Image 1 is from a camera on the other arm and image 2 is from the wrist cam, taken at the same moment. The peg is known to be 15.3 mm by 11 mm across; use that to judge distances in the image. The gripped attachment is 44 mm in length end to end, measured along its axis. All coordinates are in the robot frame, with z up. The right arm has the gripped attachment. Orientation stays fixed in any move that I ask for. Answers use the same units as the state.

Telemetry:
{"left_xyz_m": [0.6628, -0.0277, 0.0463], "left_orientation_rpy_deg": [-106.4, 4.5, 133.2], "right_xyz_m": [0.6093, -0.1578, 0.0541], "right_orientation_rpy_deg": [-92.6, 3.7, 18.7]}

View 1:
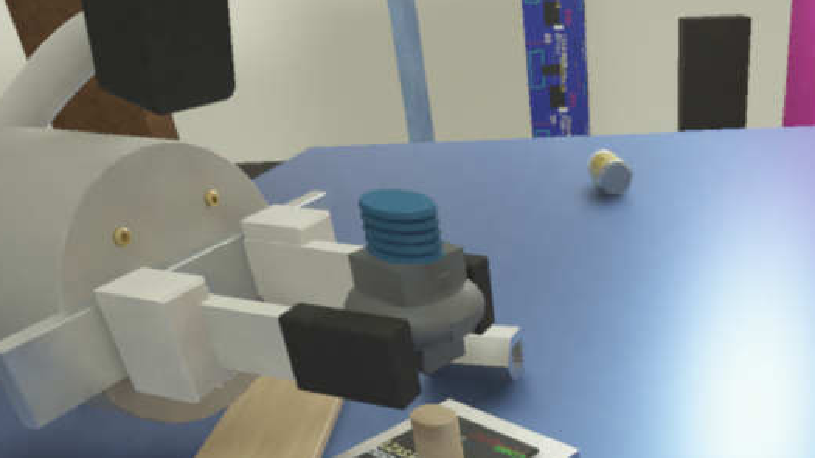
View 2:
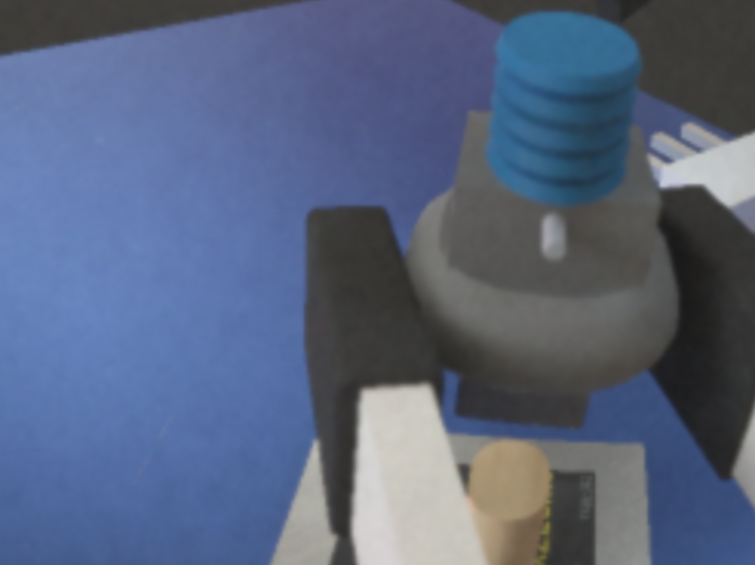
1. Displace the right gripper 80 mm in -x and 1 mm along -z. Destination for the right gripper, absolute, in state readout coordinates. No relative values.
[0.5293, -0.1578, 0.0531]
